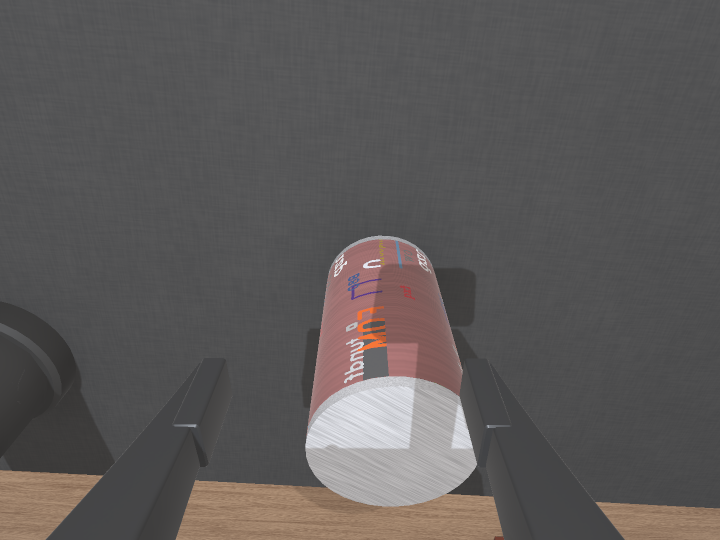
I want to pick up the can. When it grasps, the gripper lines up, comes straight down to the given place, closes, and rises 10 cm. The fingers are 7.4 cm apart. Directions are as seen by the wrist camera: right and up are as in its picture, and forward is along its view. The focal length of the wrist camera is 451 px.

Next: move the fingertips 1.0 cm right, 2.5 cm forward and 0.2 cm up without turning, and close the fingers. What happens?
It slips out as the fingers close.

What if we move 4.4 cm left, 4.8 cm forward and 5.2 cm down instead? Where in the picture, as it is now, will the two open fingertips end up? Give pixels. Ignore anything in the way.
(159, 472) and (333, 472)

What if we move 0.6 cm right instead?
(247, 377) and (479, 377)

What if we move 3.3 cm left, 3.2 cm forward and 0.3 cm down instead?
(168, 366) and (357, 366)

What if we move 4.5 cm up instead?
(229, 235) and (461, 236)
